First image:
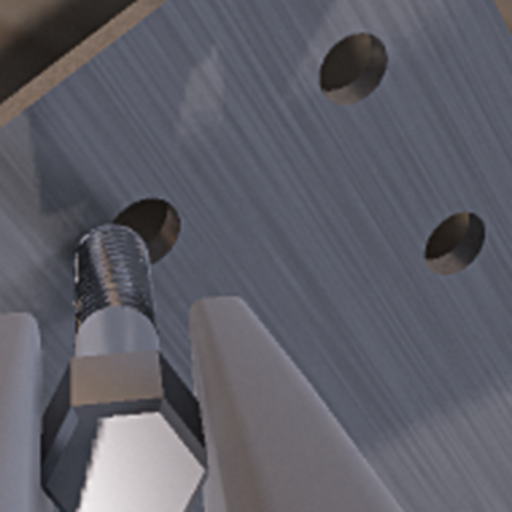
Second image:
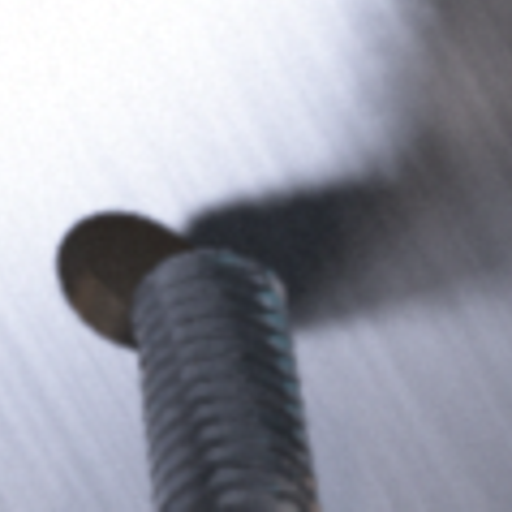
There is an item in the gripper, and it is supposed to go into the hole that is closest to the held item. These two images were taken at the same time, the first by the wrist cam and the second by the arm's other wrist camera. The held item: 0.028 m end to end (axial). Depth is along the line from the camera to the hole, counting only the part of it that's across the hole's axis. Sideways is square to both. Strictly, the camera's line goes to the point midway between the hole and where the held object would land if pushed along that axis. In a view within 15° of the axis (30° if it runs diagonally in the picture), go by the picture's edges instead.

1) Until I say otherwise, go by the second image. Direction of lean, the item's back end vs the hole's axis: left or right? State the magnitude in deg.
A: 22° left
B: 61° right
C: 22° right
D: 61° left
C
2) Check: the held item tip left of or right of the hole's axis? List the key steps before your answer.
Tip at (209, 305), hole at (134, 282)
Gap along the axis ≈ 1.2 mm
Pushed straight in, it lands at (217, 286)
Its miss has a component of 77.9 px right
Scale that way ≈ 27.14 px/mm
Offset = 77.9 / 27.14 = 2.9 mm
Answer: Right
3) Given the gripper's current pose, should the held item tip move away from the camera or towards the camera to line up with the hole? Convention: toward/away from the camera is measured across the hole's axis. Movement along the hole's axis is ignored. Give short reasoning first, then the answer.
The second image: tip at (209, 305), hole at (134, 282)
The first image: tip at (111, 257), hole at (143, 233)
Let g be the gap along the axis, d the offset away from the second image's camera, and s the offset to the right in the second image
s ≈ 2.9 mm
In the second image it looks -0.6 mm out along the axis: 0.64 g + 0.76 d - 0.01 s = -0.6
In the first image it looks -0.1 mm out along the axis: 0.65 g - 0.49 d - 0.58 s = -0.1
Solving: g = 1.1 mm, d = -1.7 mm
Answer: Away
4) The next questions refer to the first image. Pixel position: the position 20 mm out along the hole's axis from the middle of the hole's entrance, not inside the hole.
(261, 392)
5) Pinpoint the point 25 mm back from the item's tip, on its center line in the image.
(123, 447)
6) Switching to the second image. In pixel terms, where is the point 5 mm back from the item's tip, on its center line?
(223, 411)
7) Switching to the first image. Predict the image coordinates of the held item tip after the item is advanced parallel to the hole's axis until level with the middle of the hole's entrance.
(106, 249)
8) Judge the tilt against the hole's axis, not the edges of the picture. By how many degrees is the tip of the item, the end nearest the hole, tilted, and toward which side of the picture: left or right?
13° to the right
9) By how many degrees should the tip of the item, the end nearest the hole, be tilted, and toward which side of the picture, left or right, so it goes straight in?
13° to the left
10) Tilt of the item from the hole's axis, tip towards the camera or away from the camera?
Away
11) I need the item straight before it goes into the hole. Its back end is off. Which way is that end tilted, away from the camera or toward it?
Toward the camera.
